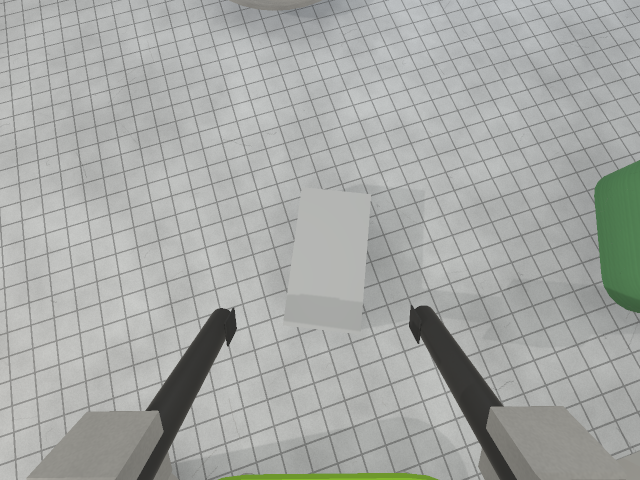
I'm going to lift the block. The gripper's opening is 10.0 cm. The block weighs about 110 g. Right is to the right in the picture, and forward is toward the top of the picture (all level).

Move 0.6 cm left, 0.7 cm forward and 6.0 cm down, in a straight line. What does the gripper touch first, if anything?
The table
